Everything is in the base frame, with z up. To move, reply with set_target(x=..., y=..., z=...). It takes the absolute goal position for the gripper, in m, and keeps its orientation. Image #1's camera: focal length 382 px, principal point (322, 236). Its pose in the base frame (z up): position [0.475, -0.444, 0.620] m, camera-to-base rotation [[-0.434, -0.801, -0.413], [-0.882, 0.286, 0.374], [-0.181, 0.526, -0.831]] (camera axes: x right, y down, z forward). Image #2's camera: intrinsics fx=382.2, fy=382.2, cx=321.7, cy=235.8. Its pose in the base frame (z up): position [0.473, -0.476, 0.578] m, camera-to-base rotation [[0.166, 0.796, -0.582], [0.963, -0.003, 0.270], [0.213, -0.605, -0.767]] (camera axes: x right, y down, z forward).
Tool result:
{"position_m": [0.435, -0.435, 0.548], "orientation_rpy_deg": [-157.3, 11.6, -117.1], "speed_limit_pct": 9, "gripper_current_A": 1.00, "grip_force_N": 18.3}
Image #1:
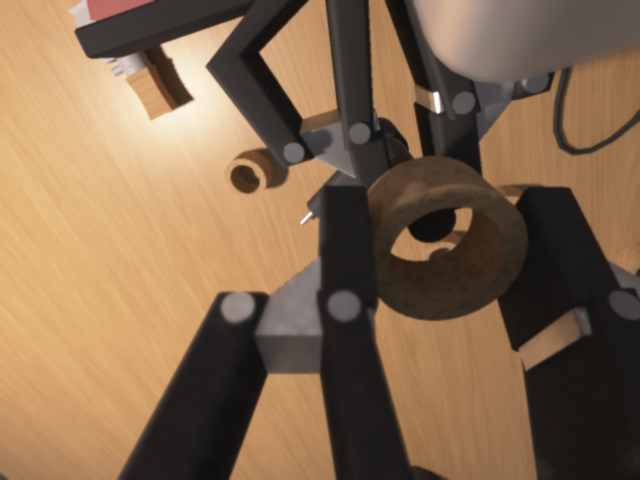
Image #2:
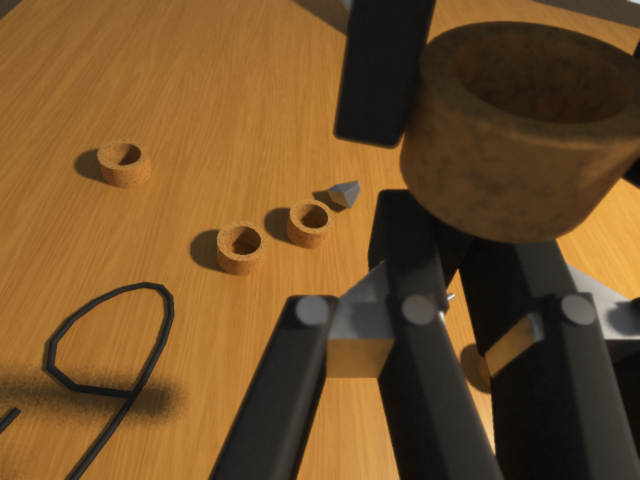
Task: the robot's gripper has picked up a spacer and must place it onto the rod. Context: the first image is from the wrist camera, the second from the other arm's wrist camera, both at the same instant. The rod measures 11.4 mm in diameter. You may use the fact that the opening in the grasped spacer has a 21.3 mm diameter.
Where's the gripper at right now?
[0.435, -0.435, 0.548]
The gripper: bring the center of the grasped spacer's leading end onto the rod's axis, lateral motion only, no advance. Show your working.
Now at [0.435, -0.435, 0.548]
Move by [-0.003, -0.002, 0.000]
x: 0.435 - 0.003 = 0.432
y: -0.435 - 0.002 = -0.437
z: 0.548 + 0.000 = 0.548
Answer: set_target(x=0.432, y=-0.437, z=0.548)
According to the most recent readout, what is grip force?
18.3 N
